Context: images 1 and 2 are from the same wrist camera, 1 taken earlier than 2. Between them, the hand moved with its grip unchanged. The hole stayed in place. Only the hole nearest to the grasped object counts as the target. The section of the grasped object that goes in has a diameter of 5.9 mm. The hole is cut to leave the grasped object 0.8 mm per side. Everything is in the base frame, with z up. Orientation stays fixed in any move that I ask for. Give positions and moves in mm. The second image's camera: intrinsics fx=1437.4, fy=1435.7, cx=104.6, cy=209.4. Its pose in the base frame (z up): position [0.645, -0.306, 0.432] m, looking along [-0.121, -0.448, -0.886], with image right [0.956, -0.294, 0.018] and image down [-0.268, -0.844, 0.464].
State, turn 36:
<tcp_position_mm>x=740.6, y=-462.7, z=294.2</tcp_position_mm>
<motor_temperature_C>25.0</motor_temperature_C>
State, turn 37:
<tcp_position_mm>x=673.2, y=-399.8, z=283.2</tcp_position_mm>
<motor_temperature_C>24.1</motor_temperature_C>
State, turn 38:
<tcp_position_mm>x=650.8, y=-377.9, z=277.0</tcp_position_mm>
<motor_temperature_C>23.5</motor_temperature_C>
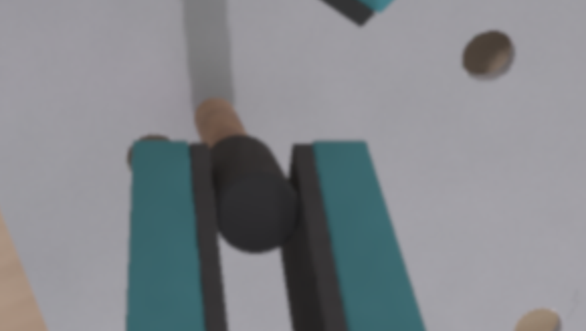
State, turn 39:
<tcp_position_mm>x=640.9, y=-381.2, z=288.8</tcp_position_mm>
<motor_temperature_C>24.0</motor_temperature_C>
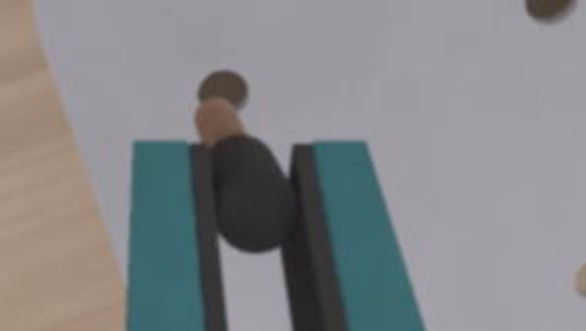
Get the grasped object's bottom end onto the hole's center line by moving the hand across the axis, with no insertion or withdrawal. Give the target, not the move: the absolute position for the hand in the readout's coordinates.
x=642.6, y=-383.4, z=288.8
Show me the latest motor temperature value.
24.0 C
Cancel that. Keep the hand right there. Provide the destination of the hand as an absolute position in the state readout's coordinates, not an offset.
x=640.9, y=-381.2, z=288.8
